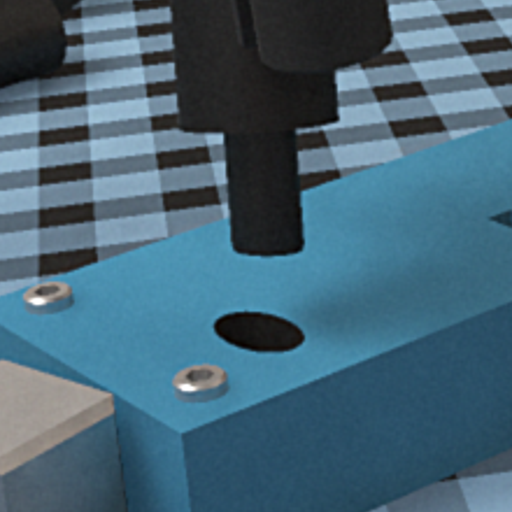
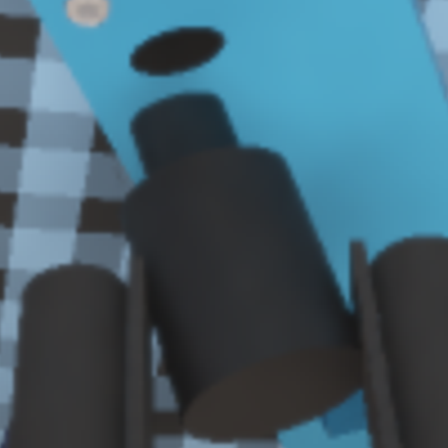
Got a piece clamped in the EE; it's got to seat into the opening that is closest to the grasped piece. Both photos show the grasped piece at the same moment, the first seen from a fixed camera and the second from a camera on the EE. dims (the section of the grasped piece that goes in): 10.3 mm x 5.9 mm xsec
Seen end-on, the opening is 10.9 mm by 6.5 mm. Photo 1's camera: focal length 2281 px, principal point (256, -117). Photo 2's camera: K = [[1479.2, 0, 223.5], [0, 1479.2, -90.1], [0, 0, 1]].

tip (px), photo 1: (268, 249)
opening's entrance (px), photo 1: (258, 331)
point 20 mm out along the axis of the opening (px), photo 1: (233, 117)
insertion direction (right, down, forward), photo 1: [0.11, 0.97, 0.22]
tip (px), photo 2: (175, 111)
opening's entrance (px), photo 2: (177, 51)
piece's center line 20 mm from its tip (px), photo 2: (232, 267)
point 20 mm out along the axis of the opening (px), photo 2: (186, 189)
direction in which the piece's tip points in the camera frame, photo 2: [-0.29, -0.65, 0.70]
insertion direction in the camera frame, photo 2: [-0.07, -0.60, 0.80]
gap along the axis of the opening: 7.6 mm
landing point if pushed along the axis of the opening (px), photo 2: (172, 62)
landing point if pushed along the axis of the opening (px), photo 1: (277, 330)
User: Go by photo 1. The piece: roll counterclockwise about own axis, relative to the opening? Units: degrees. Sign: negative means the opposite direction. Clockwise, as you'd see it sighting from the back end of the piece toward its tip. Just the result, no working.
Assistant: -15
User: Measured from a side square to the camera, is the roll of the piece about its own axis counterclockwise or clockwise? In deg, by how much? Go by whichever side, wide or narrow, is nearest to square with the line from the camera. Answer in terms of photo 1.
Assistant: 17° counterclockwise
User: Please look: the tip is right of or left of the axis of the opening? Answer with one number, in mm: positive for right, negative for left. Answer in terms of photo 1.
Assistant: 1.7
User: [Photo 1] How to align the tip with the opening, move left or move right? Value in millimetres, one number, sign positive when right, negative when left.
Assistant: -1.7
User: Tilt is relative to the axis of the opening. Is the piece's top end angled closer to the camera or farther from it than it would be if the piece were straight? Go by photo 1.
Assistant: It's angled farther from the camera.
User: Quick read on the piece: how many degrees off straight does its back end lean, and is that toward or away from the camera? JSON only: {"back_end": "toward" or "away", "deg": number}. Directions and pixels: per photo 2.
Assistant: {"back_end": "away", "deg": 6}
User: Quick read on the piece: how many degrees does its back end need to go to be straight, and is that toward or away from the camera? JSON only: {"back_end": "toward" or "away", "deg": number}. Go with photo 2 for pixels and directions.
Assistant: {"back_end": "toward", "deg": 6}
